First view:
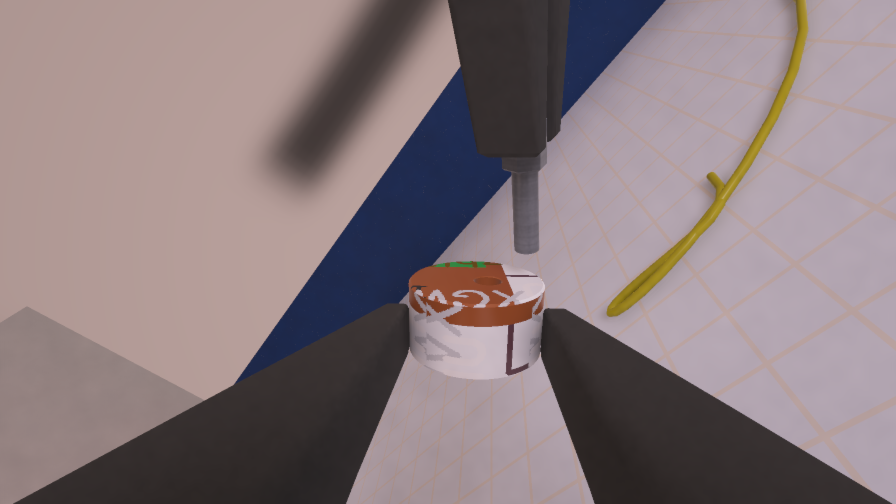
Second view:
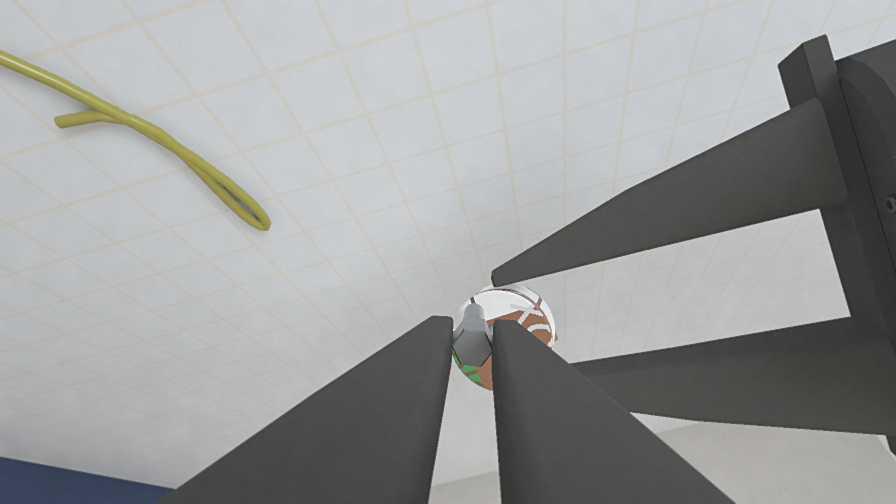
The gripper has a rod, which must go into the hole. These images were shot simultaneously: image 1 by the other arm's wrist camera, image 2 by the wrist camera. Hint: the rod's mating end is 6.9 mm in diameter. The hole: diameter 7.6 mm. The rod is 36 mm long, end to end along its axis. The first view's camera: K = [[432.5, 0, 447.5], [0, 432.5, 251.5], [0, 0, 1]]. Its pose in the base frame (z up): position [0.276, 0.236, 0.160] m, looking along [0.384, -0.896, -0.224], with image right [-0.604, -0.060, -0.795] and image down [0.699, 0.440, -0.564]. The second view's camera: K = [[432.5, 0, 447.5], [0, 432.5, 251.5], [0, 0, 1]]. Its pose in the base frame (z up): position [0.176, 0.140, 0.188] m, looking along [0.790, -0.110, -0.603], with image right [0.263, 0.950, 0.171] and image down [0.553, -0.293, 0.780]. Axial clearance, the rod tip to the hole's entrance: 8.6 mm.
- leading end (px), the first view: (526, 248)
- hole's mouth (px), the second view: (497, 333)
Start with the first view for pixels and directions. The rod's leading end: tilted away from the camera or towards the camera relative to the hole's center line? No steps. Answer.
away
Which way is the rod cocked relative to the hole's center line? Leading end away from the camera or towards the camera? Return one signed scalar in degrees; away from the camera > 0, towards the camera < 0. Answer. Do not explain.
12
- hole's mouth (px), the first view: (488, 280)
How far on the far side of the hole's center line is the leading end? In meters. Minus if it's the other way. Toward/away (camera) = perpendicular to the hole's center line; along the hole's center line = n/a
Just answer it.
0.0045
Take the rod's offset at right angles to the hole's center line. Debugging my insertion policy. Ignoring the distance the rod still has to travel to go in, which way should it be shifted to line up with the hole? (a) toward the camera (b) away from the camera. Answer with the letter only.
a
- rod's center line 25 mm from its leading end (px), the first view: (524, 161)
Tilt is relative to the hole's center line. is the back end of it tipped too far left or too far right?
left
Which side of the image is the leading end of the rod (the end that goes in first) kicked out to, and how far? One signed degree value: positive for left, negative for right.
-5°
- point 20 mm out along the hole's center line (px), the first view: (490, 209)
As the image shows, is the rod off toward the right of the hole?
Yes
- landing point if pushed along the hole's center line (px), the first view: (524, 277)
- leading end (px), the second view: (474, 312)
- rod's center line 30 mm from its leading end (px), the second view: (472, 341)
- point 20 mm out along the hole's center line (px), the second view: (486, 350)
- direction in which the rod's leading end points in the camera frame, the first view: [0.10, 0.89, 0.44]
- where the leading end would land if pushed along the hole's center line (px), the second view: (479, 307)
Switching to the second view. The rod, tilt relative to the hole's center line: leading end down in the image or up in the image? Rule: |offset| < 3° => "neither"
neither
